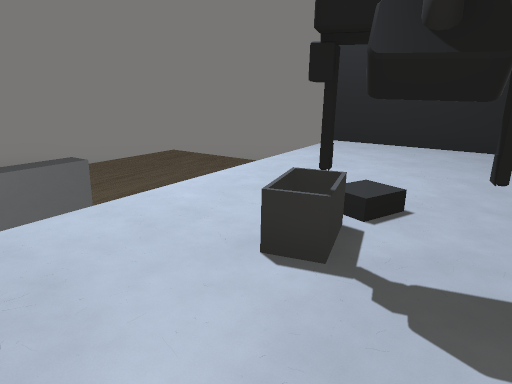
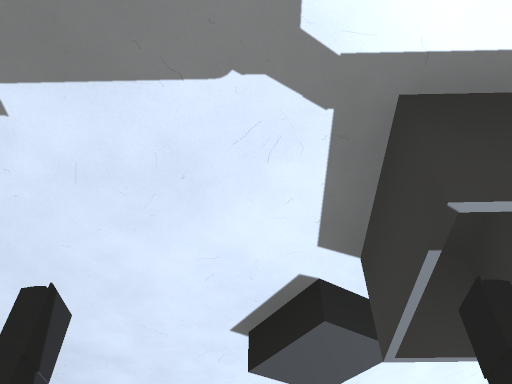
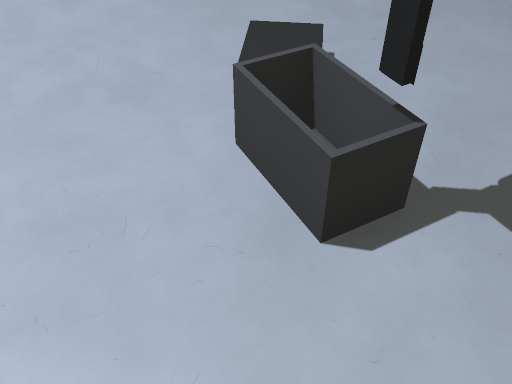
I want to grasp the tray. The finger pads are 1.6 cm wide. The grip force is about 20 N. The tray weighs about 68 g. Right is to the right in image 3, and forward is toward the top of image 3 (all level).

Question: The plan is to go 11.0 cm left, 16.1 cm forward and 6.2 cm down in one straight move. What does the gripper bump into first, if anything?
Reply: The tray
